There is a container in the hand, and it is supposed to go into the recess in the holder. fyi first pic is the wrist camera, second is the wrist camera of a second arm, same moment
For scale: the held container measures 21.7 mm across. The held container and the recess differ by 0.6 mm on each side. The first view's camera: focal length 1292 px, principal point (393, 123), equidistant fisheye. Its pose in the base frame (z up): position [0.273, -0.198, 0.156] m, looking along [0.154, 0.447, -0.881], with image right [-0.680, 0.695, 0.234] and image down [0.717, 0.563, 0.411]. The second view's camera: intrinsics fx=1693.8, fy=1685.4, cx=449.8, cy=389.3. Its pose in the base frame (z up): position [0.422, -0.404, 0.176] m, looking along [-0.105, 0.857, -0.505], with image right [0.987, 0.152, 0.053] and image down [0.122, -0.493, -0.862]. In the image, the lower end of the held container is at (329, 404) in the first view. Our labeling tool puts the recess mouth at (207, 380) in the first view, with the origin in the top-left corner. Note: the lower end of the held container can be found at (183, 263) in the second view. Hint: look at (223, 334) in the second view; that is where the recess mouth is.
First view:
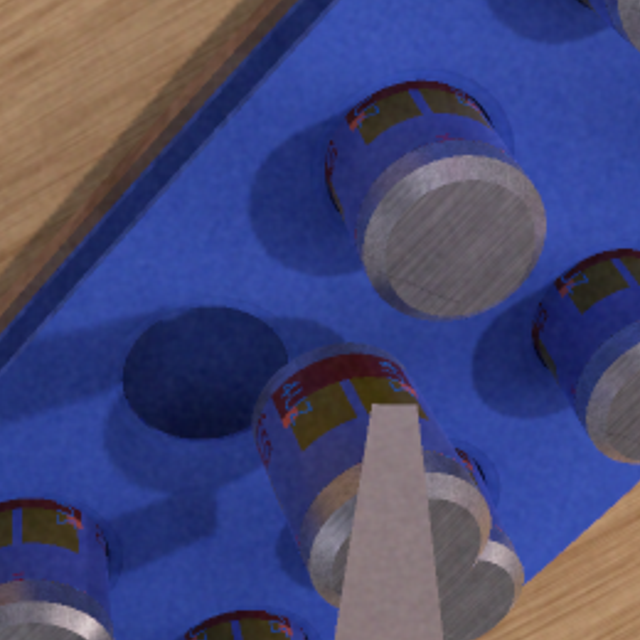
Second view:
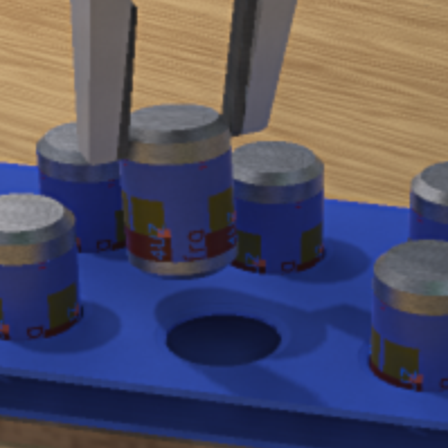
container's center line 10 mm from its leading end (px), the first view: (352, 450)
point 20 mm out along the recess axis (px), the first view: (226, 475)
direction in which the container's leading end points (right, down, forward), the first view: [-0.32, -0.40, 0.86]
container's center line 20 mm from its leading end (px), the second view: (176, 168)
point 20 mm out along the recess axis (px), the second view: (221, 242)
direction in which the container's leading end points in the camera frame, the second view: [0.00, 0.90, 0.44]
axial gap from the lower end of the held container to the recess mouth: 9.1 mm
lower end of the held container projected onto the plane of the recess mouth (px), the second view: (185, 304)
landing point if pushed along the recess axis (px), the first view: (316, 364)
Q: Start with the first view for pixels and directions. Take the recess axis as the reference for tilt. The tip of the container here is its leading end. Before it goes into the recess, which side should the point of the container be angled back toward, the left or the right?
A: It should be angled back toward the right.
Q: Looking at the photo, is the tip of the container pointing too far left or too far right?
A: It's pointing too far left.
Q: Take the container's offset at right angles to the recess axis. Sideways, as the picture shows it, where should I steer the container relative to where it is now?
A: Further left
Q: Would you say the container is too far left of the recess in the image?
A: No
